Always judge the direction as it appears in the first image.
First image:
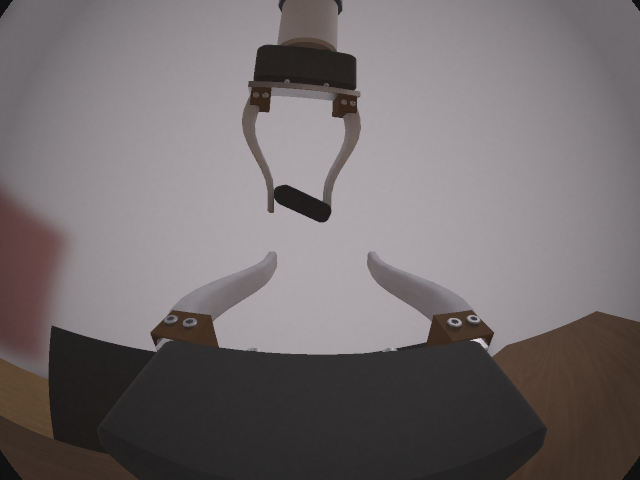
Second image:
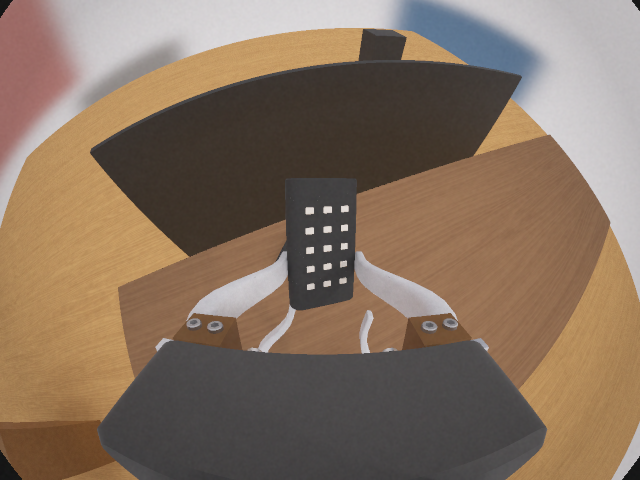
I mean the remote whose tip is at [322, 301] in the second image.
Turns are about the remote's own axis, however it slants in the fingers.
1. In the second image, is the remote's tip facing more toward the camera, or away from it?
Away
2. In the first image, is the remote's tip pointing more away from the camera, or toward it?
Toward
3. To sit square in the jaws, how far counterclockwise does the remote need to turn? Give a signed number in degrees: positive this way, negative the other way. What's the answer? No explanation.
24
